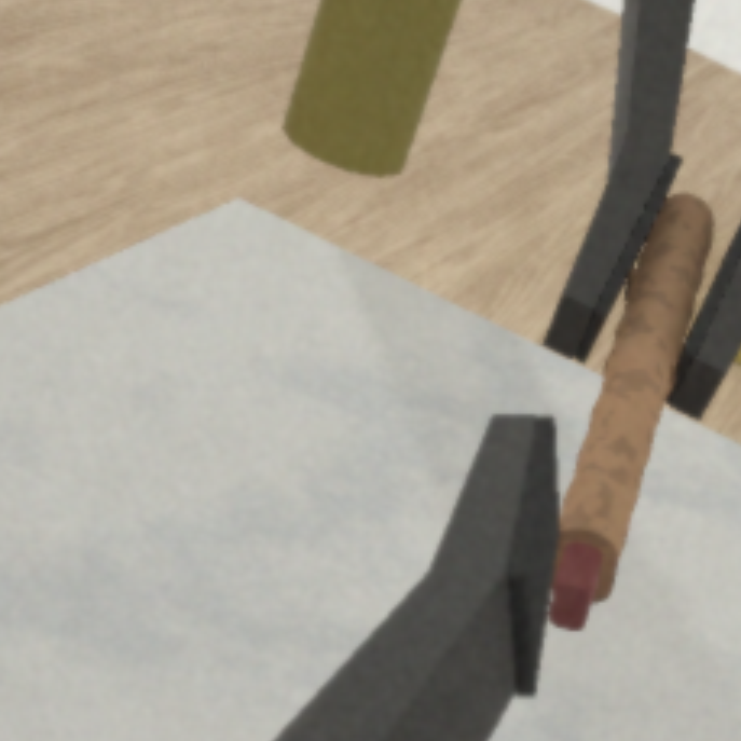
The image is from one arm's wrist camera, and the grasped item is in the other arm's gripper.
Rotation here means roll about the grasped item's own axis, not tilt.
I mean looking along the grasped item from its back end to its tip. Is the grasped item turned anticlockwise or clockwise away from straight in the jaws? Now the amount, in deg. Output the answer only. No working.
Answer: clockwise, 10°
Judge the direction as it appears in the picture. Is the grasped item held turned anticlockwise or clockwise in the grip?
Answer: anticlockwise
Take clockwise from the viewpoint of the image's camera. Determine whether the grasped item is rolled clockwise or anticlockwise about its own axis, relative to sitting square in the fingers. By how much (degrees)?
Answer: anticlockwise, 10°
